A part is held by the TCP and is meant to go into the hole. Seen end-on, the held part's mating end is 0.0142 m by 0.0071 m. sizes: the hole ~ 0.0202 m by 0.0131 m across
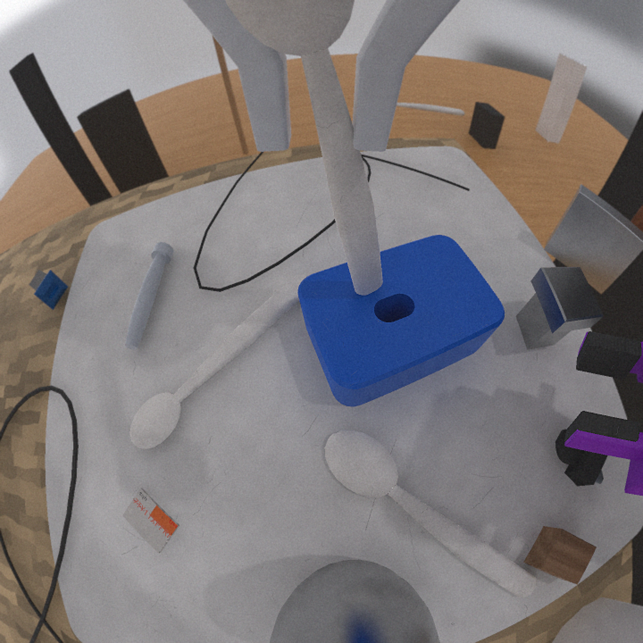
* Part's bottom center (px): (369, 289)
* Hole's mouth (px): (394, 307)
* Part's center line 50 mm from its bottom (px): (355, 217)
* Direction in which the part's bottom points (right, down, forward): [0.23, 0.41, 0.88]
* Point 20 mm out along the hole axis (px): (400, 282)
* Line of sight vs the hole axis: 32°
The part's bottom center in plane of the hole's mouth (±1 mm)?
Yes
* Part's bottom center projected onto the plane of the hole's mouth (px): (369, 290)
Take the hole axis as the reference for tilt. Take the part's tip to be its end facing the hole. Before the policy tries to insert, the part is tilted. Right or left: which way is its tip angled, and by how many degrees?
Right, 8 degrees
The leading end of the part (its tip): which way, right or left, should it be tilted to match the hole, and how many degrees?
Left, 8°
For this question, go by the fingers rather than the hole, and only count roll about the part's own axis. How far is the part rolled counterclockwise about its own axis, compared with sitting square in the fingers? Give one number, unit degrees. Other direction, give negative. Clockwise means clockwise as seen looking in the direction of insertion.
22
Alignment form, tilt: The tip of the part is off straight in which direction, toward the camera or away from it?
The tip is off straight by 6° away from the camera.
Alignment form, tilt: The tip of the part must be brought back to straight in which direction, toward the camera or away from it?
The tip must be brought back 6° toward the camera.
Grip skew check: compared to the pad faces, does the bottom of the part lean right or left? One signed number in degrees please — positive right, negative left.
13
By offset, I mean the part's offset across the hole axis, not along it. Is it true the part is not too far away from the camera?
No
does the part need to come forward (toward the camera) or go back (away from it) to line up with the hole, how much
forward, 7.0 mm
